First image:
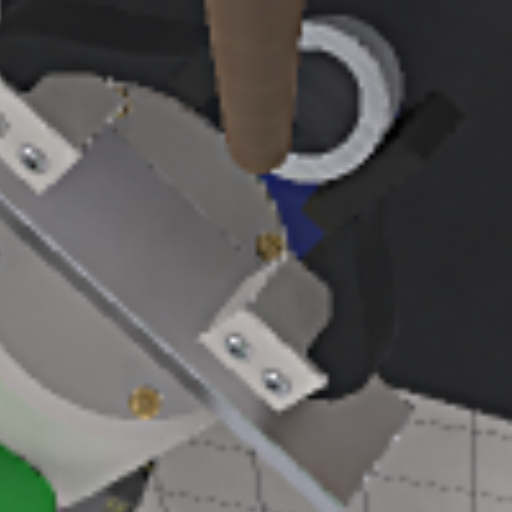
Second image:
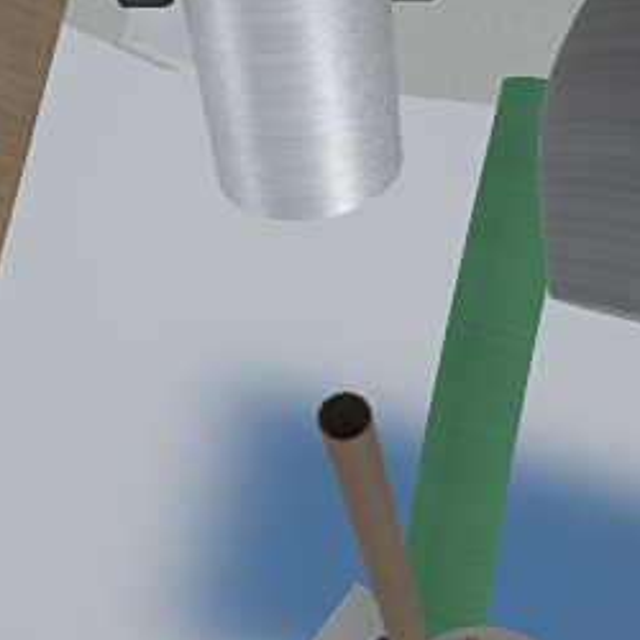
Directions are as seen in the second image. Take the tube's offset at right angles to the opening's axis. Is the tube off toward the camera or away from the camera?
toward the camera
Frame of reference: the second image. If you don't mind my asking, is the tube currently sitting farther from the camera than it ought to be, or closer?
closer
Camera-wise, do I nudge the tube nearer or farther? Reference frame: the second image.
farther
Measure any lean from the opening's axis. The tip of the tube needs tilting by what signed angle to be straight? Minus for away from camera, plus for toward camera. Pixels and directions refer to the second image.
-12.7°
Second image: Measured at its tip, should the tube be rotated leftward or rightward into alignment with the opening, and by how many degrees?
Rightward, 4.2°
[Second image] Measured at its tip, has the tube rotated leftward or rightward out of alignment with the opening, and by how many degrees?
Leftward, 4.2°
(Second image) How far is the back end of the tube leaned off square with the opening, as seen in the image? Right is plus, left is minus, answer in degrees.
4.2°
